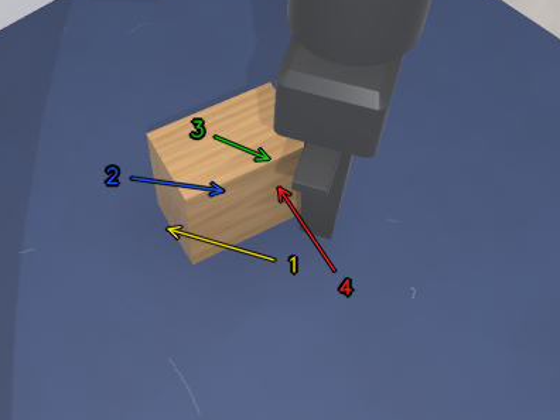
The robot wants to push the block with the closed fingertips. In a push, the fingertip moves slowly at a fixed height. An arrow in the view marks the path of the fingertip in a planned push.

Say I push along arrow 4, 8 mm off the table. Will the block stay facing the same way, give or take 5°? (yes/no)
no

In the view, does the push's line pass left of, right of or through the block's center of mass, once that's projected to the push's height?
Right of it

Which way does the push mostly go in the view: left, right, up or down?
up
